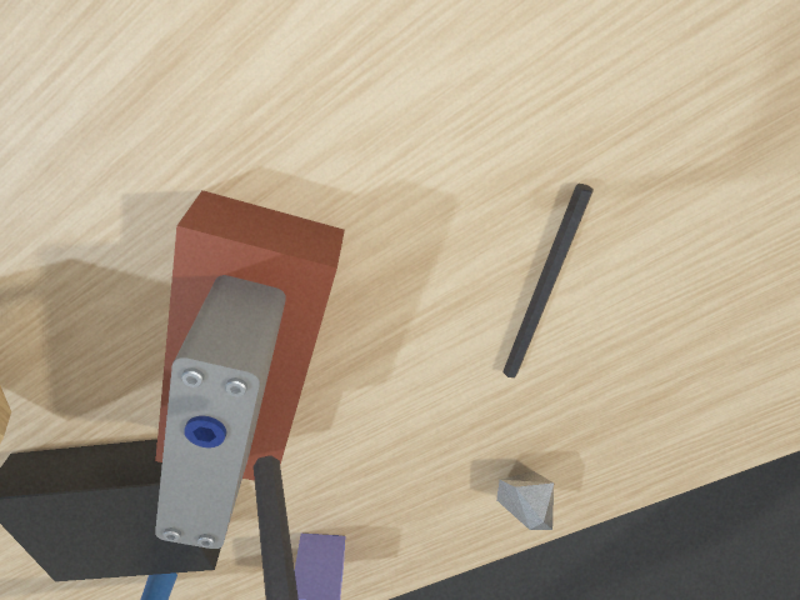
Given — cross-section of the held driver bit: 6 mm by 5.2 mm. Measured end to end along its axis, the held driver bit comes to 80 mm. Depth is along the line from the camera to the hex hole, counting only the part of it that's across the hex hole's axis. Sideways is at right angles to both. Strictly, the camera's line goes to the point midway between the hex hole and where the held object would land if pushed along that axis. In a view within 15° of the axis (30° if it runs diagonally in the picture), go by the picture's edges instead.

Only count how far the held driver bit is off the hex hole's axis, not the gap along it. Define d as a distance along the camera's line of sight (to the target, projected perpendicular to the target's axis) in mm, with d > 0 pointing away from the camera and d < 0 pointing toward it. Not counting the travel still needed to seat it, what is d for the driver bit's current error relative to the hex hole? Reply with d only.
-19.4
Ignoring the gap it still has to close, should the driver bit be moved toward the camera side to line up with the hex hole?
No
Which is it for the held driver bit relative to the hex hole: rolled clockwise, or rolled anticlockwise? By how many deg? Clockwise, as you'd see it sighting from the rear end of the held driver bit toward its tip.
anticlockwise, 17.1°
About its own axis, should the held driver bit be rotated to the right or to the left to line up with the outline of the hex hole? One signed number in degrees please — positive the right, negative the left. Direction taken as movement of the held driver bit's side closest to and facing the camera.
17.1
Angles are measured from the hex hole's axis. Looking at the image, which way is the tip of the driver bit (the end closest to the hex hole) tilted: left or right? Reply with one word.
left
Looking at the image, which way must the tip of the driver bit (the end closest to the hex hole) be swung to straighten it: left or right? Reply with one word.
right
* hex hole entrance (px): (204, 434)
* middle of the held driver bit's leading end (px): (266, 462)
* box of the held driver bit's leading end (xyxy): [253, 454, 278, 469]
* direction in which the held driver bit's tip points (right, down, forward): [-0.27, -0.64, 0.72]
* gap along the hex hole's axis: 18.8 mm
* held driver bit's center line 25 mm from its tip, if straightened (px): (239, 565)
